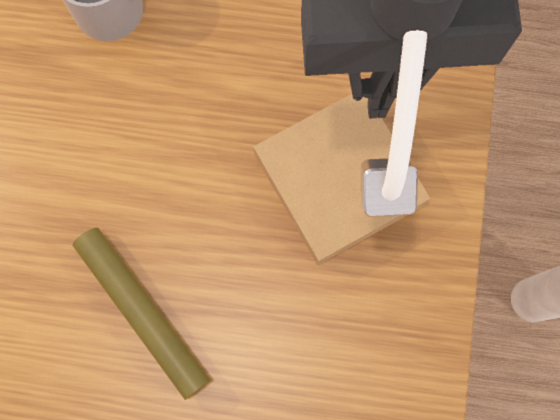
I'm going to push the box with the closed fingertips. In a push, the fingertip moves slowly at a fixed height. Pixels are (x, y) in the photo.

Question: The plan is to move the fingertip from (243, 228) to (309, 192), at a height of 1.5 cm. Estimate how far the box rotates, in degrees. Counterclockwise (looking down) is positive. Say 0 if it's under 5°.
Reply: 0
